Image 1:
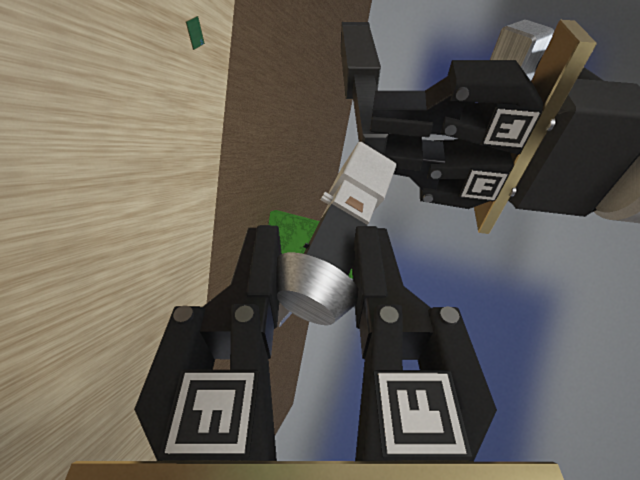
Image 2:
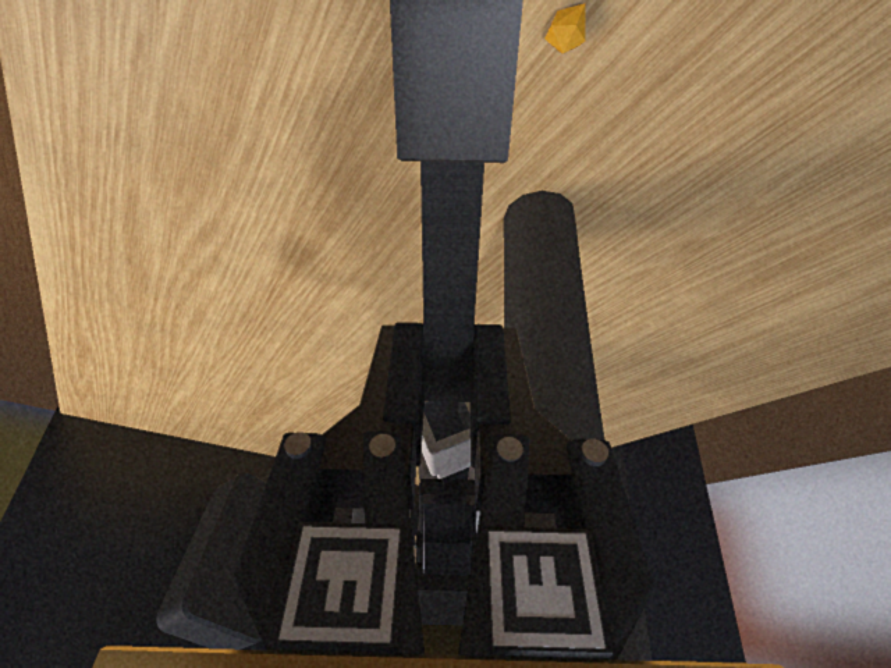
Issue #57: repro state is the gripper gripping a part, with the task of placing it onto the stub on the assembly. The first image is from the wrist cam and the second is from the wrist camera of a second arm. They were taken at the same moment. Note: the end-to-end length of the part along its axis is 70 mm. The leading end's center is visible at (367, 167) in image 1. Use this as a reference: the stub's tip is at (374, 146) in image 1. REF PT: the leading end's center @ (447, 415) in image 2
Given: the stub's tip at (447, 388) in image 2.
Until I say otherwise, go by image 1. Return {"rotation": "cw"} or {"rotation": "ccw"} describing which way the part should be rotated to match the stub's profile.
{"rotation": "ccw"}

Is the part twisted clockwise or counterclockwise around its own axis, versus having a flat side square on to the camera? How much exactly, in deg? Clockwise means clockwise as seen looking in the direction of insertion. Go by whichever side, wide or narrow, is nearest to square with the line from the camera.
clockwise, 10 degrees

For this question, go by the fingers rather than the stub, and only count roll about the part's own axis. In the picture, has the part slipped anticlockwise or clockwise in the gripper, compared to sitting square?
clockwise

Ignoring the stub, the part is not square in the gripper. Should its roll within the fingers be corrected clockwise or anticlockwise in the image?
Anticlockwise
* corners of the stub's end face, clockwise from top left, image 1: (365, 137), (385, 137), (382, 154), (362, 154)
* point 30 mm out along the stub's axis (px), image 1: (382, 191)
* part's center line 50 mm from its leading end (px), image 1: (328, 257)
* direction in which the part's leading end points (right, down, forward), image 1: [0.34, -0.71, 0.61]
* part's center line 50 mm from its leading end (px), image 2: (448, 466)
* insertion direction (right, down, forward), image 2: [0.01, -0.79, -0.62]
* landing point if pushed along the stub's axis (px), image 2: (448, 377)
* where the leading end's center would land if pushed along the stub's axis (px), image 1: (364, 146)
